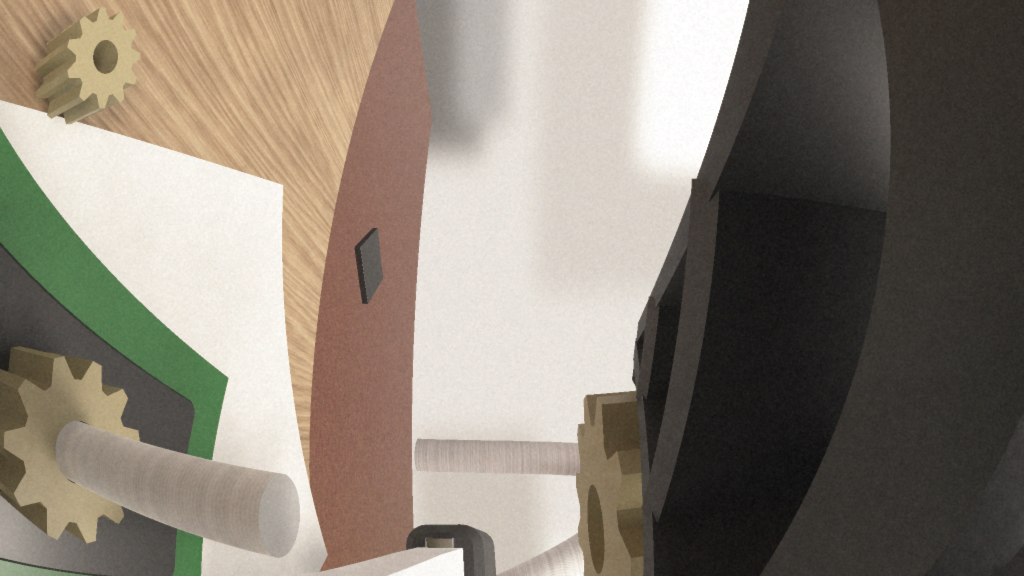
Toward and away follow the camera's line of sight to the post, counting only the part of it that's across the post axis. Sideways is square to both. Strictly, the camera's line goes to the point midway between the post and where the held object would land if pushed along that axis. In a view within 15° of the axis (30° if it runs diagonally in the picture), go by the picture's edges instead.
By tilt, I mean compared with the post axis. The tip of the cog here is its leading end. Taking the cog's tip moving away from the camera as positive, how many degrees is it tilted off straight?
4°
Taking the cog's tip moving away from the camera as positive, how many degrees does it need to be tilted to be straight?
-4°
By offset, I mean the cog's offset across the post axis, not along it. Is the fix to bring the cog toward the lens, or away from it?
Toward the lens, 1.2 mm.
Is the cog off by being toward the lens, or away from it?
Away from the lens, 1.2 mm.
